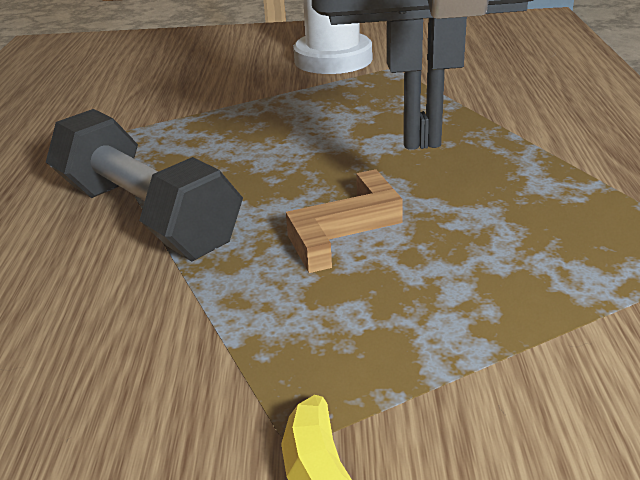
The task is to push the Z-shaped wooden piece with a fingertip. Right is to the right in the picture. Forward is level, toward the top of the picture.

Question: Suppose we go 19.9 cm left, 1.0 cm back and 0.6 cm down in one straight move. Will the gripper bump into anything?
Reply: Yes.
